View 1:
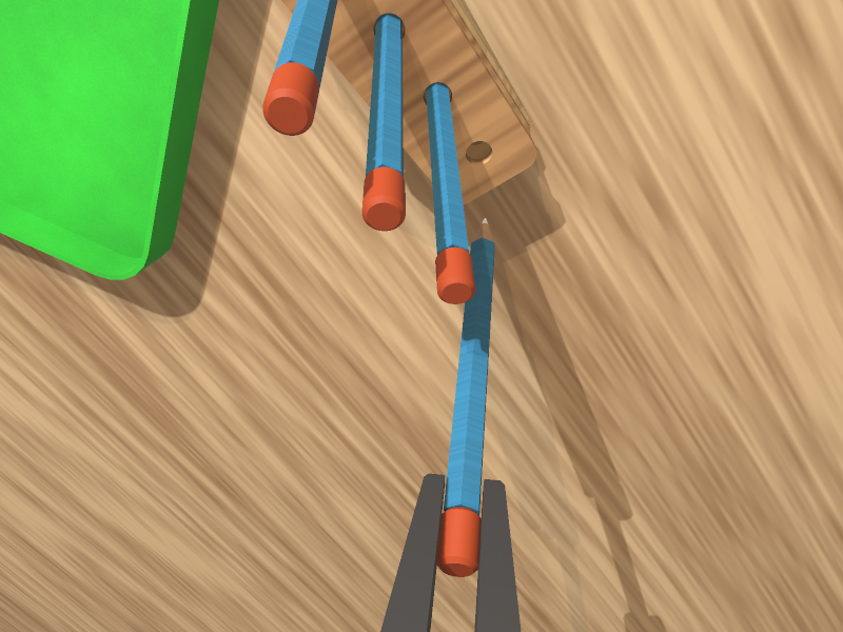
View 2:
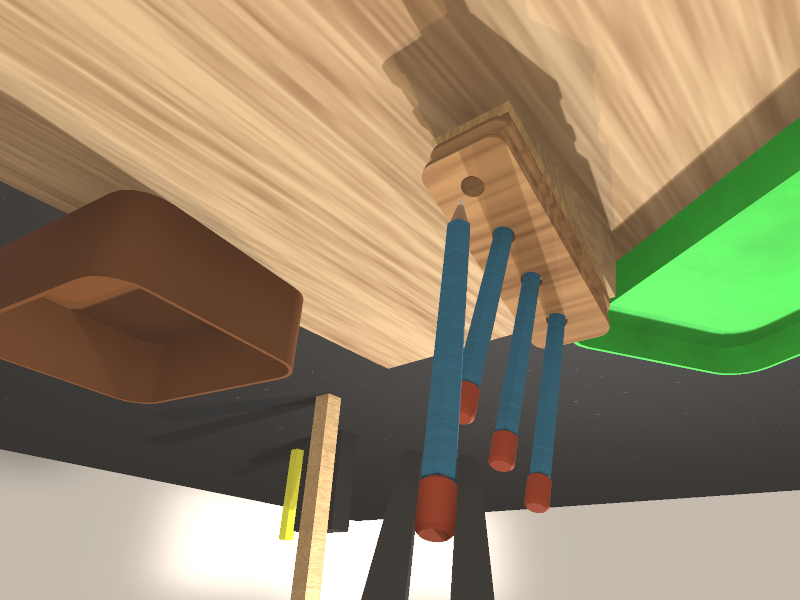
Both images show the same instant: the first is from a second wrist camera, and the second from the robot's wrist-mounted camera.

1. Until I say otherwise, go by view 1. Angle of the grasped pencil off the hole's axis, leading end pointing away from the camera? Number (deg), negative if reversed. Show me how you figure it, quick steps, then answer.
Leading end at [485, 219]
50 mm back along its center line: [476, 322]
If it were straight, that would be at [502, 325]
The difference has a component of 5.9 px toward the camera
At about 2.37 px/mm, that's 5.9 / 2.37 = 2.5 mm
Its tail end leans asin(2.5 / 50) = 3° that way, so its leading end points away from the camera
So: 3
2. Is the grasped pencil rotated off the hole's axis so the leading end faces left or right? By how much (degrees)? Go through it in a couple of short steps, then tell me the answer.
Leading end at [485, 219]
50 mm back along its center line: [476, 322]
If it were straight, that would be at [502, 325]
The difference has a component of 24.8 px left
At about 3.53 px/mm, that's 24.8 / 3.53 = 7.0 mm
Its tail end leans asin(7.0 / 50) = 8° that way, so its leading end points right
So: right, 8°
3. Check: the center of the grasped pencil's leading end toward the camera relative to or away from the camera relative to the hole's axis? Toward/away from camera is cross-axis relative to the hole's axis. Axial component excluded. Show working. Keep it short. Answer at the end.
View 1: leading end at [485, 219], hole at [479, 153]
View 2: leading end at [461, 201], hole at [472, 186]
Let g be the gap along the axis, d the offset away from view 1's camera, and s the offset to the right in view 1
s ≈ -1.7 mm
In view 1 it looks 21.9 mm out along the axis: 0.52 g + 0.85 d + 0.01 s = 21.9
In view 2 it looks 6.0 mm out along the axis: 0.54 g - 0.77 d + 0.33 s = 6.0
Solving: g = 26.1 mm, d = 9.8 mm
So: away
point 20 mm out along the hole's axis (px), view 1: [484, 184]
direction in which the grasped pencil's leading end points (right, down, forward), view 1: [0.12, -0.71, 0.70]
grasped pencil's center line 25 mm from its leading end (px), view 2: [457, 245]
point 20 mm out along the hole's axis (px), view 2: [463, 214]
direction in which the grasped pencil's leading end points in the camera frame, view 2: [0.12, -0.71, 0.70]
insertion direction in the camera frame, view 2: [0.26, -0.67, 0.69]
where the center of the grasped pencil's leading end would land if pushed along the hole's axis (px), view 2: [473, 164]
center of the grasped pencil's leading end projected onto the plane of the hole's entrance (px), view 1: [478, 176]
